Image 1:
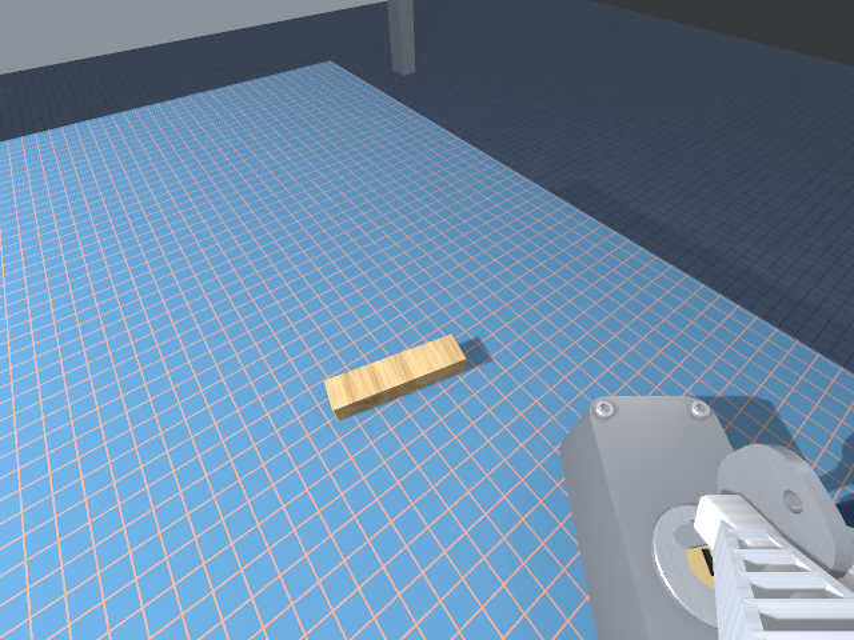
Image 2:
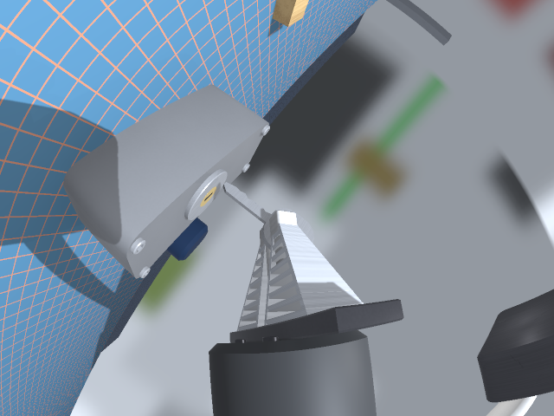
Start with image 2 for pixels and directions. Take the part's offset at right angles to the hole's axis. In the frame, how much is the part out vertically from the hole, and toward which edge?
9 mm, toward the top edge
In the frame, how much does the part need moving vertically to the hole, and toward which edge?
9 mm, toward the bottom edge
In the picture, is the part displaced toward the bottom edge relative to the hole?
No
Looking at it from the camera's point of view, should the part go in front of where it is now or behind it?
behind
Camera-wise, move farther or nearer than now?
Farther
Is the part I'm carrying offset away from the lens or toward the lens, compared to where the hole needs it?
It's offset toward the lens.
